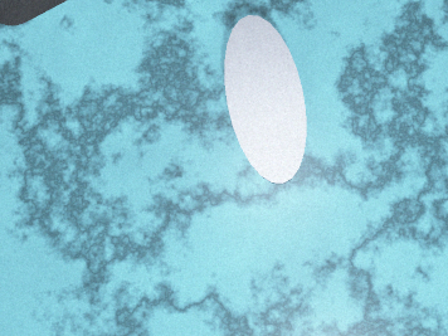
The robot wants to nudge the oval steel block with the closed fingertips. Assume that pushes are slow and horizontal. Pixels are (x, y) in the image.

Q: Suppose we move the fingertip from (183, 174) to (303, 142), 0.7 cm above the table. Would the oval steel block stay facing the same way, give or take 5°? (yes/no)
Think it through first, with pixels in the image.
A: In the image, it goes mostly right.
The center of mass is at (265, 100).
The push's line passes below the center of mass.
Pushing right, below the center of mass, turns it counterclockwise.
Answer: no
